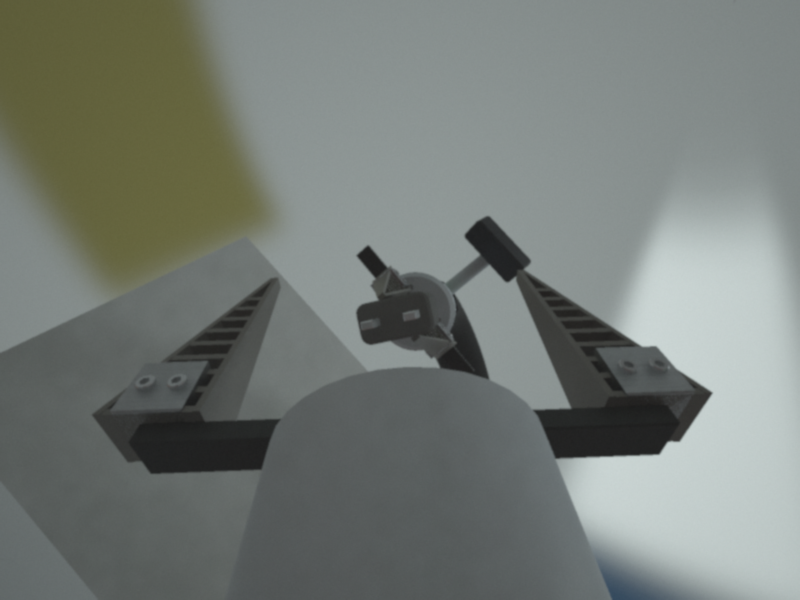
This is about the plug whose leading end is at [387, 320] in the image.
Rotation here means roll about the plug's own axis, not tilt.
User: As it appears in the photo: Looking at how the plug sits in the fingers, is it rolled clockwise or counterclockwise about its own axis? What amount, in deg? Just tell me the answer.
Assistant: Clockwise, 28°

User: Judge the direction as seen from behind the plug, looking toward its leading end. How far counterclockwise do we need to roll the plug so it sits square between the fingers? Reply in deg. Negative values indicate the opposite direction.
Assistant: -28

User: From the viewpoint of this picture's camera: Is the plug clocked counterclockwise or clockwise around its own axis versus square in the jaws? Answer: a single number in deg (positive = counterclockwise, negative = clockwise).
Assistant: -28

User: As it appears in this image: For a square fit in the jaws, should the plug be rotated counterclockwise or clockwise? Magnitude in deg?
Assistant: Counterclockwise, 28°
